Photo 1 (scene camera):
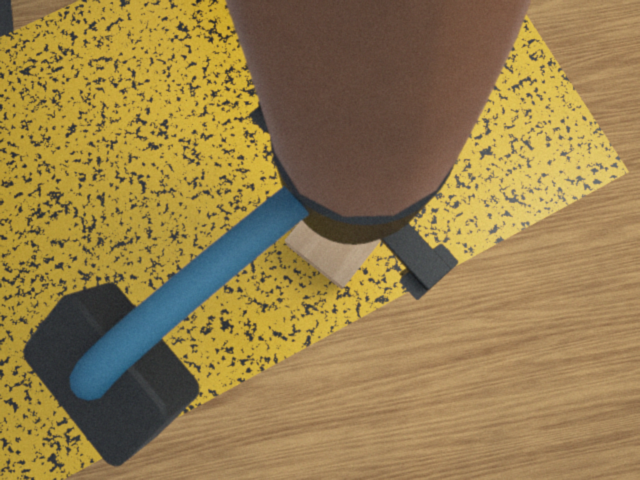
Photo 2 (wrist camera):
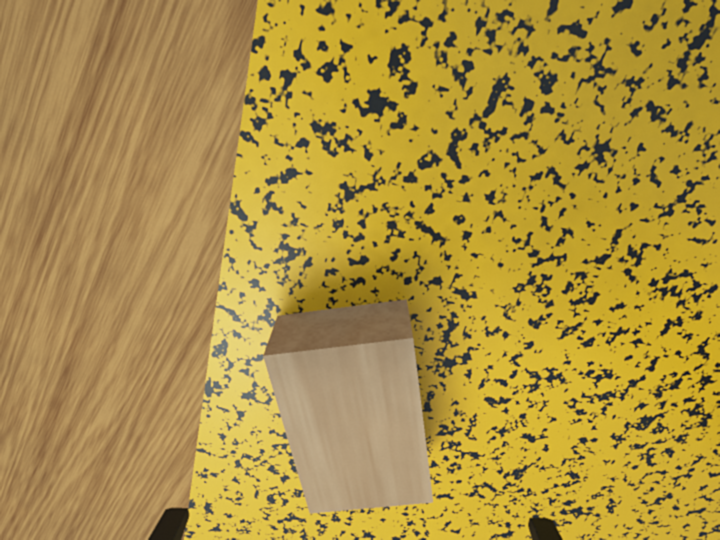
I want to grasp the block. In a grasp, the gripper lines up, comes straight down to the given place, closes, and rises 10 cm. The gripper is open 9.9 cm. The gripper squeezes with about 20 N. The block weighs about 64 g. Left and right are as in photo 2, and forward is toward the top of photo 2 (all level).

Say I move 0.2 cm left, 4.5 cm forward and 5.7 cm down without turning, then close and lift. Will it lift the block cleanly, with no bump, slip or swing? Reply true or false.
false

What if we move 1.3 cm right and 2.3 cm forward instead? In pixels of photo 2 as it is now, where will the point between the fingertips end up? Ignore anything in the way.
(407, 458)
